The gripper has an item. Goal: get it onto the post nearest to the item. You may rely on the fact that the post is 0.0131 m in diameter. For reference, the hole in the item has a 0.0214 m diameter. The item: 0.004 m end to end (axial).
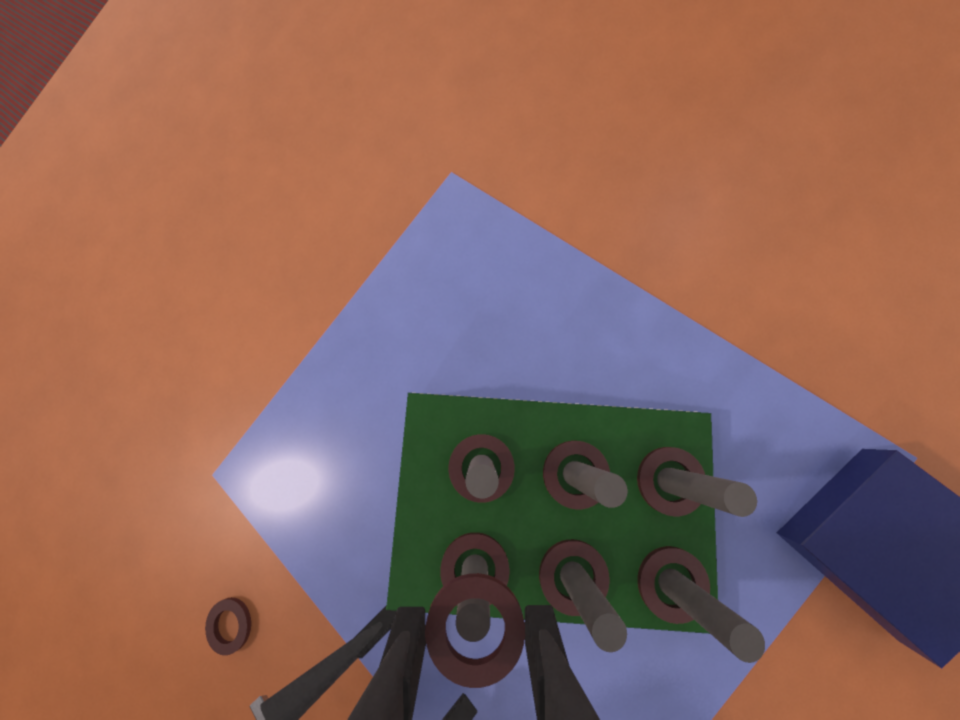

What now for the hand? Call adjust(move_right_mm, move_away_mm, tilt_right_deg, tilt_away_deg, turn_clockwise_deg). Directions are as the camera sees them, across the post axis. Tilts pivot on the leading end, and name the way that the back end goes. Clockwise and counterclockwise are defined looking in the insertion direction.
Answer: adjust(-0.9, 1.2, 0, 0, 0)
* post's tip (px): (473, 622)
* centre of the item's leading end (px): (475, 625)
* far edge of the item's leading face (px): (473, 680)
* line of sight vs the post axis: 24°
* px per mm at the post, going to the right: 2.7
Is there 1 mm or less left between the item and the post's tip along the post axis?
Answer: no
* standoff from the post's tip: 4.6 mm
